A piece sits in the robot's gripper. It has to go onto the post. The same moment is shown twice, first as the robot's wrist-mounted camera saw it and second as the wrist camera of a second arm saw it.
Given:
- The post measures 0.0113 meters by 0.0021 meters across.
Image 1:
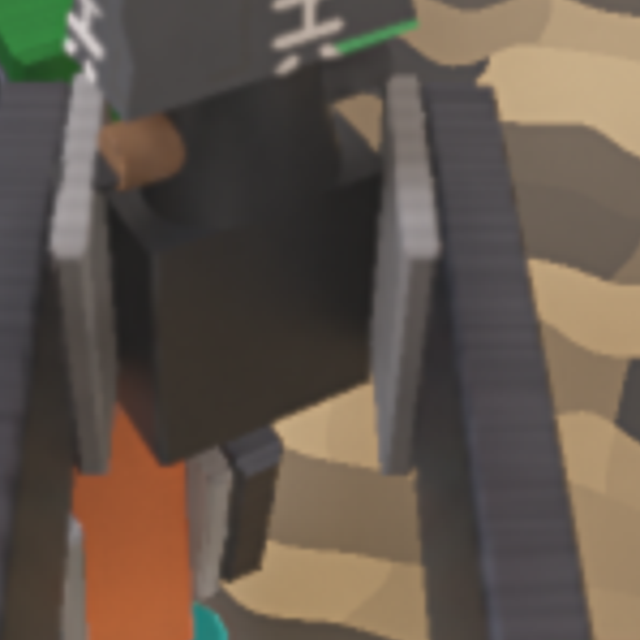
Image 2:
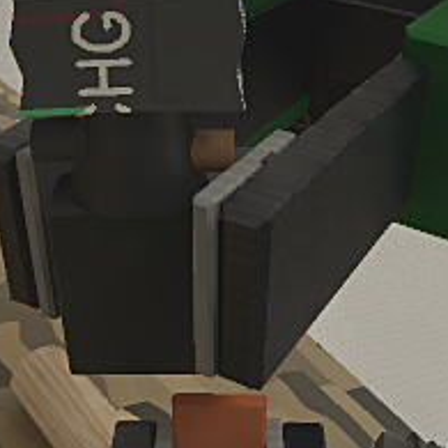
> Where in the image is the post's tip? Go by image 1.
(116, 405)
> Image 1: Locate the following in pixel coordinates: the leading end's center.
(241, 387)
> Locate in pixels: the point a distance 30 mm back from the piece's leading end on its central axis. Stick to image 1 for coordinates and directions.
(242, 75)
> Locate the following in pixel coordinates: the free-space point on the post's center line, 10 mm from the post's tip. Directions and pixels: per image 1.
(109, 317)
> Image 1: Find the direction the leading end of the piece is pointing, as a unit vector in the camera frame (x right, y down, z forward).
[-0.02, 0.75, 0.67]
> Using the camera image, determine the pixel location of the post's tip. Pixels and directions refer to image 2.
(219, 399)
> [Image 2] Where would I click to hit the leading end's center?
(150, 350)
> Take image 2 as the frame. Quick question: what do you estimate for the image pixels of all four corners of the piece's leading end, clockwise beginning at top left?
(79, 327), (227, 327), (227, 376), (69, 376)
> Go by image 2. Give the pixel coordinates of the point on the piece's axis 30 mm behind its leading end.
(136, 122)
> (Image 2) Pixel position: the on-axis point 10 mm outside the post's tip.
(220, 333)
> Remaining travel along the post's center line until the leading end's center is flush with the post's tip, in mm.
3 mm
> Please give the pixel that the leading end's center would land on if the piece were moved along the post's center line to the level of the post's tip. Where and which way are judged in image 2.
(151, 368)
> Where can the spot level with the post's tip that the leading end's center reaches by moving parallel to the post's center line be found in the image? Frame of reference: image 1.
(241, 412)
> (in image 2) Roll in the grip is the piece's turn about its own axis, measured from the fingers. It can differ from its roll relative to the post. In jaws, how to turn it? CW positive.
+29°
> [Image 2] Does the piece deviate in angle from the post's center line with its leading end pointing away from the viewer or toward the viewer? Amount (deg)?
0 degrees
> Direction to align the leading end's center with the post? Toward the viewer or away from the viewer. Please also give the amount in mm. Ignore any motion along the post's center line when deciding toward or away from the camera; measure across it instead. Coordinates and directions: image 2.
toward, 6 mm
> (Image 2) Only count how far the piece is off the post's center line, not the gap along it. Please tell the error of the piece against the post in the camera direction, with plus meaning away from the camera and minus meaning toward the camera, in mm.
+6 mm
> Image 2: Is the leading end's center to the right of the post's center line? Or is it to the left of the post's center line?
left
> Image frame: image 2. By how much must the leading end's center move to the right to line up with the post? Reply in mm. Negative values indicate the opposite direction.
+8
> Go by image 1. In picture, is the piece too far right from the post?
Yes
